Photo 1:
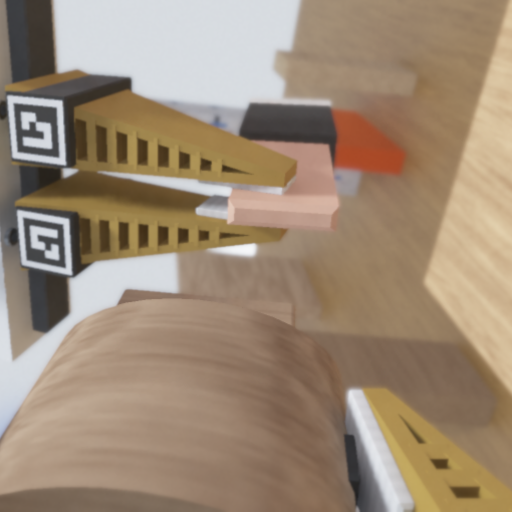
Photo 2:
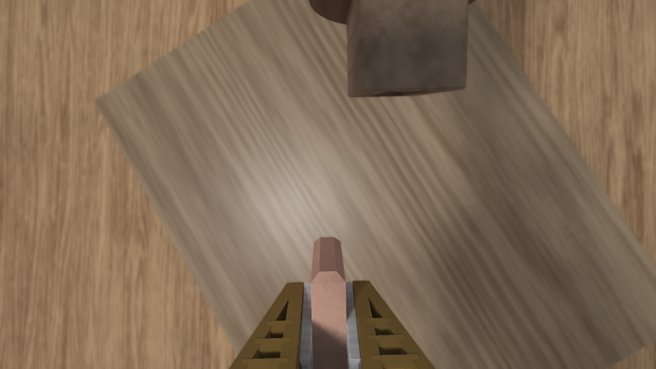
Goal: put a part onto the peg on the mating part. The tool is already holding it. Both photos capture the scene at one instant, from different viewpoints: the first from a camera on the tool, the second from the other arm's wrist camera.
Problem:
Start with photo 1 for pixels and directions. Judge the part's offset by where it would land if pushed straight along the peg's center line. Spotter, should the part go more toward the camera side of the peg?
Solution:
Yes
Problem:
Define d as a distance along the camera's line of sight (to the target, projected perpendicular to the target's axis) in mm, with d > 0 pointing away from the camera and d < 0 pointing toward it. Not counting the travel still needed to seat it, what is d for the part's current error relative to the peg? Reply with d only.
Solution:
12.5
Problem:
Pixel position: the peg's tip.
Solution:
(282, 217)
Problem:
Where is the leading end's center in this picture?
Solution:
(207, 327)
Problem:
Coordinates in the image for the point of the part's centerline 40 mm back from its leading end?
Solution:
(166, 486)
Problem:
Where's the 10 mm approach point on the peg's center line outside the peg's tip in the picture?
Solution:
(280, 234)
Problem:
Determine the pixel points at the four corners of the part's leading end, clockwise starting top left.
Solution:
(123, 287), (296, 302), (290, 367), (125, 350)
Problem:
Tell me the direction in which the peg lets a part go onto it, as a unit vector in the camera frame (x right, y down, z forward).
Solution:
[0.17, -0.36, 0.92]
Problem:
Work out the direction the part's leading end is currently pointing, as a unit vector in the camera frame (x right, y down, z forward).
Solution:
[0.17, -0.36, 0.92]
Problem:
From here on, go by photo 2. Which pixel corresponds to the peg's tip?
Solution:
(327, 252)
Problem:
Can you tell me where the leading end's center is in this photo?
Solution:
(394, 94)
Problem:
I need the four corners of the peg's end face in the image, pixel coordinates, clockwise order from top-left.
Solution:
(320, 237), (333, 236), (336, 271), (319, 271)
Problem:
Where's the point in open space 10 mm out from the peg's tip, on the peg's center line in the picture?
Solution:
(326, 202)
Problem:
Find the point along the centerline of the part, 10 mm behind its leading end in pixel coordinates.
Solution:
(394, 29)
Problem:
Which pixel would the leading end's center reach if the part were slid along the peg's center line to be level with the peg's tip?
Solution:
(394, 273)
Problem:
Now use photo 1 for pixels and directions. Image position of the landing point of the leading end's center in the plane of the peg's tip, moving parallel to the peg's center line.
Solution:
(224, 260)
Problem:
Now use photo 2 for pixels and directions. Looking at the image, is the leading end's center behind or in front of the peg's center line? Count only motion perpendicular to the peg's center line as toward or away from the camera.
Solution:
In front
